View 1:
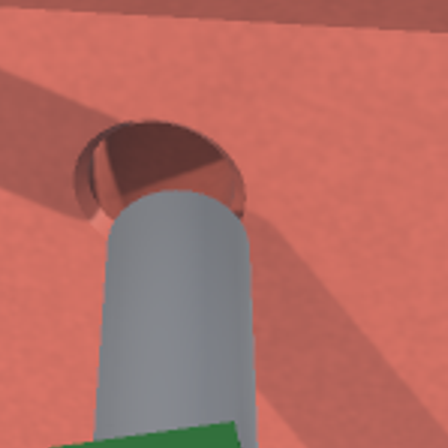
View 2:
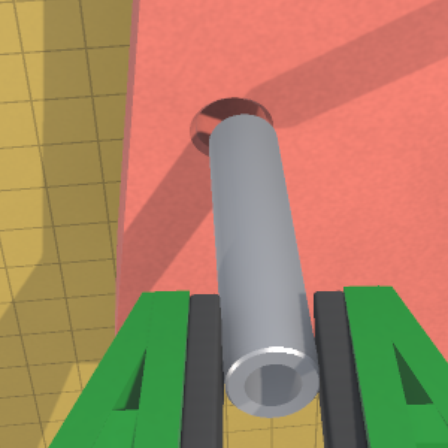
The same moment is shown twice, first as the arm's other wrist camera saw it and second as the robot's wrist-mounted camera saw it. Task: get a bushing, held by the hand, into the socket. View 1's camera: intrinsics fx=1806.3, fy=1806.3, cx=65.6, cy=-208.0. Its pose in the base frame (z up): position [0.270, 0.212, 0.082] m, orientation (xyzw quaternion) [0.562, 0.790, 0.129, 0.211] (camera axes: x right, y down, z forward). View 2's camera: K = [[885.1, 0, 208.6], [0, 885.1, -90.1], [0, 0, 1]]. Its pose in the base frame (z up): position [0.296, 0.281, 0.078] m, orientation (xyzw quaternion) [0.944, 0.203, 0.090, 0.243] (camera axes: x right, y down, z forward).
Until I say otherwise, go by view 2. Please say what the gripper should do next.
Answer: Swing the bushing's tail end 7.6° away from the viewer, pivoting on its tip. Shift the bushing 1.1 mm to the left and 1.3 mm away from the viewer. Then guide it straight in.
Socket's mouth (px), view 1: (159, 190)
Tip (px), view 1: (178, 248)
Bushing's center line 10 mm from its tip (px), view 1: (176, 382)
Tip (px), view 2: (243, 143)
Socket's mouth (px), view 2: (231, 129)
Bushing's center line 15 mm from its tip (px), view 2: (255, 244)
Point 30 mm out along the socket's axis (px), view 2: (265, 386)
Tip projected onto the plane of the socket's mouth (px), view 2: (239, 119)
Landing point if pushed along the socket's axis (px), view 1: (187, 203)
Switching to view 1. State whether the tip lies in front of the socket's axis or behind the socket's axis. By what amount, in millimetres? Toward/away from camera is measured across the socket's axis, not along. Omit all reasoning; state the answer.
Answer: Behind, 0.4 mm
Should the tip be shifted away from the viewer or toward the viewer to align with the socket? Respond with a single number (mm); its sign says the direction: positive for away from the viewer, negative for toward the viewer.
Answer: -0.4
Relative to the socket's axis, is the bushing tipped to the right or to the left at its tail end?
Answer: Right
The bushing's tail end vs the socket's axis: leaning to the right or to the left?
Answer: Right
